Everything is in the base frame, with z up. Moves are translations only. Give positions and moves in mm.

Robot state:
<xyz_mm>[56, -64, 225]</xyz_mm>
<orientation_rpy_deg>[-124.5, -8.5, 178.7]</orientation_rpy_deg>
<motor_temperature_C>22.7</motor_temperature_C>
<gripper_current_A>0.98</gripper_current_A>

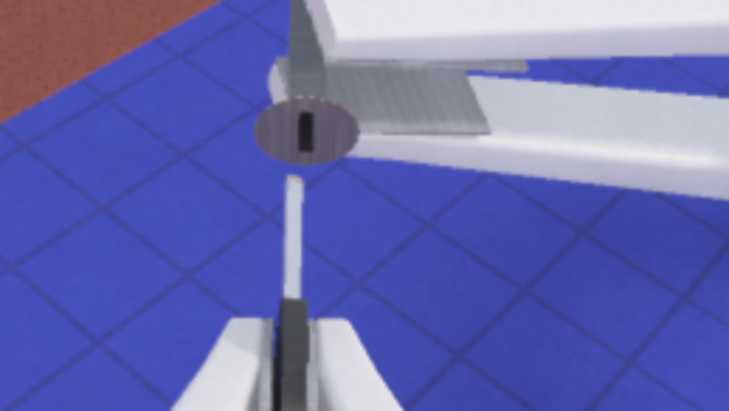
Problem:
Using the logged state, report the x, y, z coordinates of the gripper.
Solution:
[56, -64, 225]
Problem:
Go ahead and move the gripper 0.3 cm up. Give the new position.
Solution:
[56, -64, 228]
